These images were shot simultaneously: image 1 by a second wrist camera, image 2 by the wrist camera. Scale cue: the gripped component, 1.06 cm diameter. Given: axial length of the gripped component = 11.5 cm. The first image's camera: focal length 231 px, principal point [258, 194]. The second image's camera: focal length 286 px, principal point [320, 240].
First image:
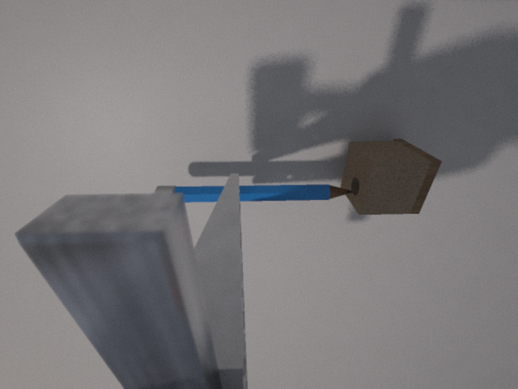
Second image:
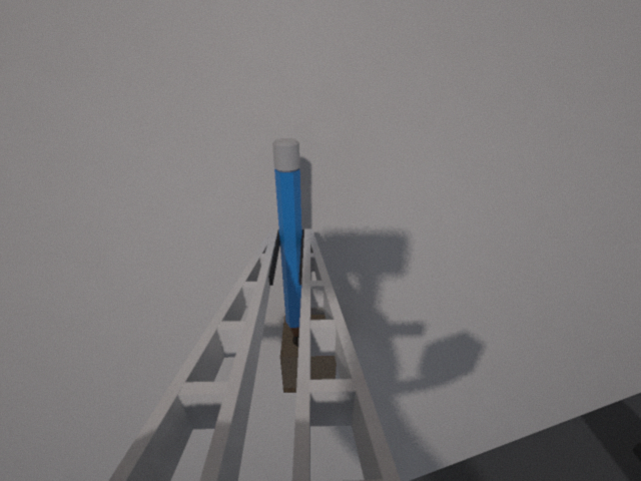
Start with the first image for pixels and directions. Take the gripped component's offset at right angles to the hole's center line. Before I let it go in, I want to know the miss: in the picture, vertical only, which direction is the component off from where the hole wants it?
Down
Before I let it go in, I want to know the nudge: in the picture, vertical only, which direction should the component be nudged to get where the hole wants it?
Up
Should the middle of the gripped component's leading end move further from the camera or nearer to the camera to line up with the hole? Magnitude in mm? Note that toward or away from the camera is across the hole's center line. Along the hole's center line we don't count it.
nearer, 1.3 mm
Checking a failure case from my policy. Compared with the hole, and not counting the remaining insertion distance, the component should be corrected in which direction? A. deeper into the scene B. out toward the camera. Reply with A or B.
B
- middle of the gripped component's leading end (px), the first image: [352, 191]
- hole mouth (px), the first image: [355, 186]
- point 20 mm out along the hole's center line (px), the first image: [321, 187]
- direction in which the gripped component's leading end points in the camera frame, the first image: [1.00, -0.02, 0.02]
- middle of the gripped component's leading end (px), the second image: [295, 338]
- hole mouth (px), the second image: [301, 339]
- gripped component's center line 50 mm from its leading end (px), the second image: [292, 272]
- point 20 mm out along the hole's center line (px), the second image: [300, 315]
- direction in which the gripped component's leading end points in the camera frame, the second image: [-0.01, 0.86, 0.52]
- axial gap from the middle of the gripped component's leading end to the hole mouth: 1.2 mm
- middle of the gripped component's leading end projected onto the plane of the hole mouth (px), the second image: [296, 340]
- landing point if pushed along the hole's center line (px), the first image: [354, 191]
